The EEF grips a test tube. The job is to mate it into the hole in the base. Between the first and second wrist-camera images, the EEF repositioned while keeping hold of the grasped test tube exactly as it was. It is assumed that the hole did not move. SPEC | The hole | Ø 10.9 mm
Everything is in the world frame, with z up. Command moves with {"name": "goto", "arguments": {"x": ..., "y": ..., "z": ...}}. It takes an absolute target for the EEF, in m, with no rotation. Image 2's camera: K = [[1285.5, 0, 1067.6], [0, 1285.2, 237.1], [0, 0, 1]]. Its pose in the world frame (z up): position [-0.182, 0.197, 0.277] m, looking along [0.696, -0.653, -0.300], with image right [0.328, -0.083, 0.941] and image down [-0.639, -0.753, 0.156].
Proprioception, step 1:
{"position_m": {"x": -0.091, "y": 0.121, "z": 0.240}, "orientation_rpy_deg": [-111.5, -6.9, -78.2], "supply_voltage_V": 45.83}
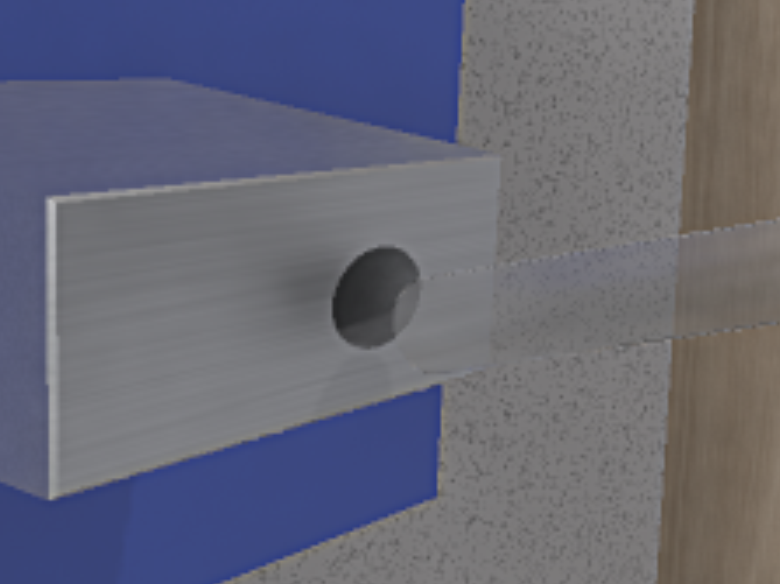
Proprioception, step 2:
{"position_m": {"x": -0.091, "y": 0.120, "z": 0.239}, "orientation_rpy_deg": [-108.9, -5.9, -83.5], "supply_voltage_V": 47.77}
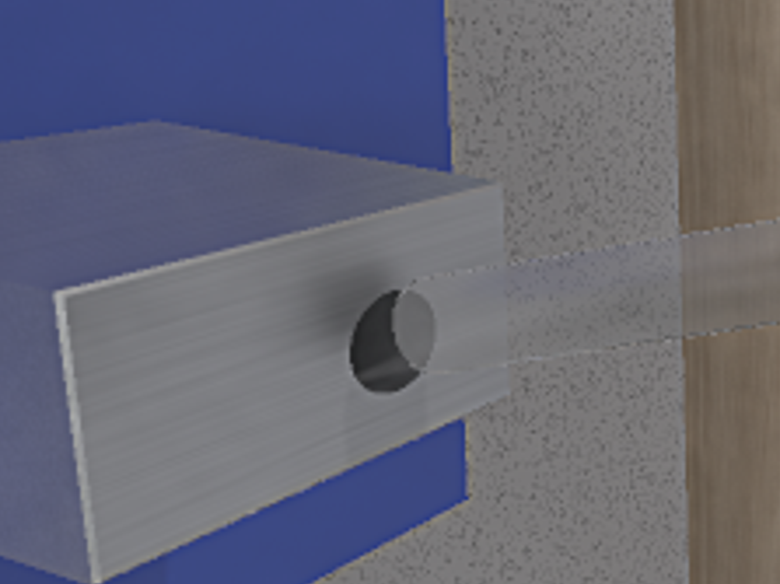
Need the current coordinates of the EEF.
{"x": -0.091, "y": 0.120, "z": 0.239}

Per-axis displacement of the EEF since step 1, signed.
{"x": 0.000, "y": -0.001, "z": -0.001}
